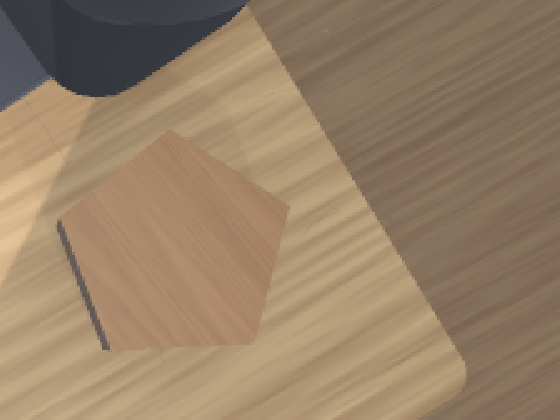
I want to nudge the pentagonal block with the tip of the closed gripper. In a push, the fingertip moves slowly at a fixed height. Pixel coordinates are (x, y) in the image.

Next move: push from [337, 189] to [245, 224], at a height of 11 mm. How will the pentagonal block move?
It slides along with almost no turn.
